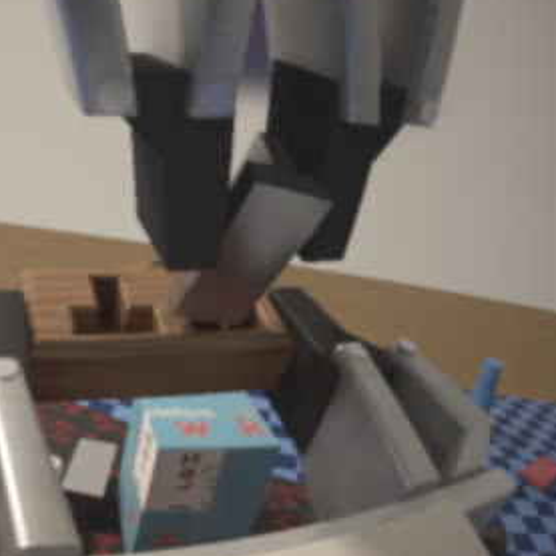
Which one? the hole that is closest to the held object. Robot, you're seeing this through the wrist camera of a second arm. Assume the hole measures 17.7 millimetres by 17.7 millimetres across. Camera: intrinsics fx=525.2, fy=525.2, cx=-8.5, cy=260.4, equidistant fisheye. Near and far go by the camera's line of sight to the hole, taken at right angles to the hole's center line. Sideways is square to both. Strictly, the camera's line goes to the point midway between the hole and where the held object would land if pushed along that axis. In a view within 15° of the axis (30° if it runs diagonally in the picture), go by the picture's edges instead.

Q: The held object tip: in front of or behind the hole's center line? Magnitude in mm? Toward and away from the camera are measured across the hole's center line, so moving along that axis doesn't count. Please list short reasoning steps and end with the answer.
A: Tip at (198, 290), hole at (219, 300)
Gap along the axis ≈ 3.2 mm
Pushed straight in, it lands at (195, 302)
Its miss has a component of 9.0 px toward the viewer
Scale that way ≈ 2.75 px/mm
Offset = 9.0 / 2.75 = 3.3 mm
Answer: In front, 3.3 mm
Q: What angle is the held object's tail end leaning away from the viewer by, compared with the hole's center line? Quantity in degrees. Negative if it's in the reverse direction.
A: -8
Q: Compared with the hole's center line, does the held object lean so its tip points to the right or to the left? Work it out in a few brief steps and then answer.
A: Tip at (198, 290)
30 mm back along its center line: (266, 186)
If it were straight, that would be at (232, 161)
The difference has a component of 39.2 px to the right
At about 5.46 px/mm, that's 39.2 / 5.46 = 7.2 mm
Its tail end leans asin(7.2 / 30) = 14° that way, so its tip points to the left
Answer: Left
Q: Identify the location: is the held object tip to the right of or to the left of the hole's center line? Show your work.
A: Tip at (198, 290), hole at (219, 300)
Gap along the axis ≈ 3.2 mm
Pushed straight in, it lands at (195, 302)
Its miss has a component of 22.7 px to the left
Scale that way ≈ 4.49 px/mm
Offset = 22.7 / 4.49 = 5.1 mm
Answer: Left
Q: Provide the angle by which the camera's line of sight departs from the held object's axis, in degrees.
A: 47°
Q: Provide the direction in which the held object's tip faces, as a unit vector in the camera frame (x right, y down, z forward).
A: [-0.14, 0.64, 0.76]
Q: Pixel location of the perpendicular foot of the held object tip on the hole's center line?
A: (223, 289)
